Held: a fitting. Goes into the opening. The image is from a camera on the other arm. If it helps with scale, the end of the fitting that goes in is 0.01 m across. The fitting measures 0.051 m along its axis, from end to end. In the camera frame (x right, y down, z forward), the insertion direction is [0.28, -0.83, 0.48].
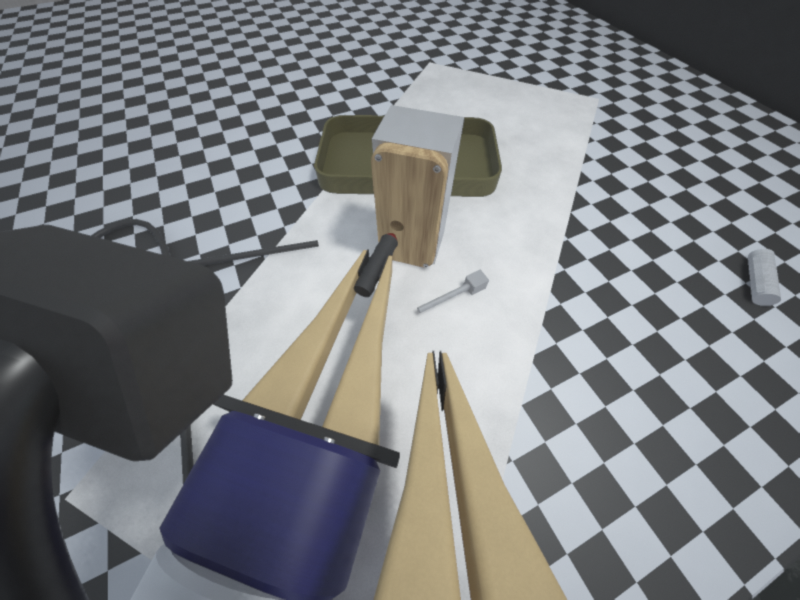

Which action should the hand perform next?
Swing the fitting's rear end 5.1° to the right, pivoting on its tip. Move the fitting 2.3 mm toward the viewer. Then push it straight in.
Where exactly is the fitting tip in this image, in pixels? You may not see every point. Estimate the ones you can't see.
[392, 235]
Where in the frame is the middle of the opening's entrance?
[396, 226]
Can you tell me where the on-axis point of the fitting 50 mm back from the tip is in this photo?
[362, 290]
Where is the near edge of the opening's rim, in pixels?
[398, 221]
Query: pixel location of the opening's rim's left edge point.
[390, 223]
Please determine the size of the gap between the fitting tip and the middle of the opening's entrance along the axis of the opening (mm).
7.4 mm
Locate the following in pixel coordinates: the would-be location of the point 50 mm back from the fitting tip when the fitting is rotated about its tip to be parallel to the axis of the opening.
[369, 292]
